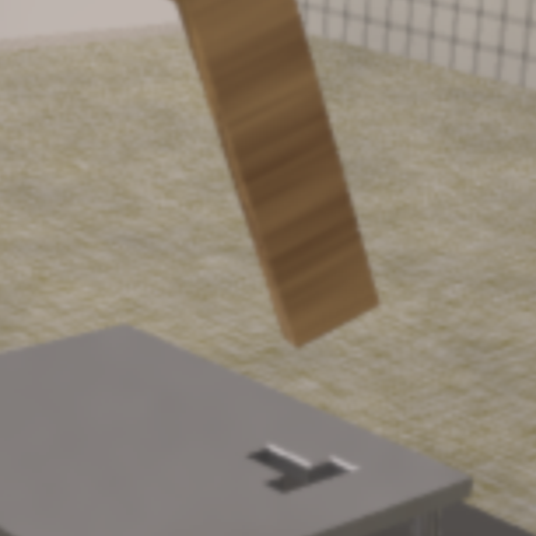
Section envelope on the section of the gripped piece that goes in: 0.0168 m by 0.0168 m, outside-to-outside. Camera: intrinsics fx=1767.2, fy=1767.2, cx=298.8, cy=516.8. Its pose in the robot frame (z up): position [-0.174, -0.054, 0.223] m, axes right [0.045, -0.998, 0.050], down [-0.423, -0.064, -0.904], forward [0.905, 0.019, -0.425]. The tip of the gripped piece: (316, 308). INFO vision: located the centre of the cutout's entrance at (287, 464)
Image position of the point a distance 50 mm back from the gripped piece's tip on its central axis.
(237, 49)
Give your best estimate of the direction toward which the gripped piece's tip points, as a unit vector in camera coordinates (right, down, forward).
[0.25, 0.74, 0.62]
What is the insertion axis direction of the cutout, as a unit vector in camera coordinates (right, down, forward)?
[-0.05, 0.90, 0.43]
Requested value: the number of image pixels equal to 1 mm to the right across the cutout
5.5
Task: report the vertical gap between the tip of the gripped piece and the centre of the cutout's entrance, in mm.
30 mm
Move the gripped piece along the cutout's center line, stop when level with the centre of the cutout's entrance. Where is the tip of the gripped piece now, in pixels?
(307, 466)
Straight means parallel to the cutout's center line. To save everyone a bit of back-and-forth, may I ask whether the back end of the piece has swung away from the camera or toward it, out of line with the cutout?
Toward
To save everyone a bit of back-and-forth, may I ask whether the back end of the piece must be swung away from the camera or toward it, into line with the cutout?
Away
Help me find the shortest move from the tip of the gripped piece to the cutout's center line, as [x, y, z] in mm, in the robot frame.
[0.7, 3.8, 0.0]
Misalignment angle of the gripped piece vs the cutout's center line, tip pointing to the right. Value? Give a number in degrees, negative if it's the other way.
+17.2
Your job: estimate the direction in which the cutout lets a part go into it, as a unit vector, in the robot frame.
[0.00, 0.00, -1.00]
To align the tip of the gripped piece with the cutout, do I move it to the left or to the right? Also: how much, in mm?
Left, 4 mm
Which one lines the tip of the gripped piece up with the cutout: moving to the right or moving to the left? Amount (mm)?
Left, 4 mm
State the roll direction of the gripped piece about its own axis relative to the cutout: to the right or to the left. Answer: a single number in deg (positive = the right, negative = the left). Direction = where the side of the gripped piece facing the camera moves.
-16.0
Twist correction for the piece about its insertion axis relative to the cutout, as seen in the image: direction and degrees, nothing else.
counterclockwise 16.0°
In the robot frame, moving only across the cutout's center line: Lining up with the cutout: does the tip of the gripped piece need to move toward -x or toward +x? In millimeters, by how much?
+x, 1 mm
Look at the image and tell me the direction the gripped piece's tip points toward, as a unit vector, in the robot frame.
[0.25, -0.29, -0.92]
